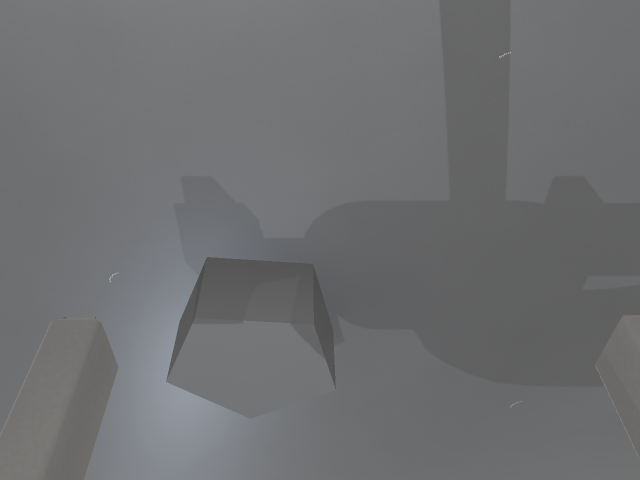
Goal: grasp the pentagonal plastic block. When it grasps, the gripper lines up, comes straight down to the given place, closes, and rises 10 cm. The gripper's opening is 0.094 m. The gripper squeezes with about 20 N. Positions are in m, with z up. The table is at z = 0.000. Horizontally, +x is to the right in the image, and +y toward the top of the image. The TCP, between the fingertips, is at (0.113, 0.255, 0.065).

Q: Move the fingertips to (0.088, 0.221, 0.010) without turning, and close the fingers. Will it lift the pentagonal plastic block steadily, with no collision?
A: No.
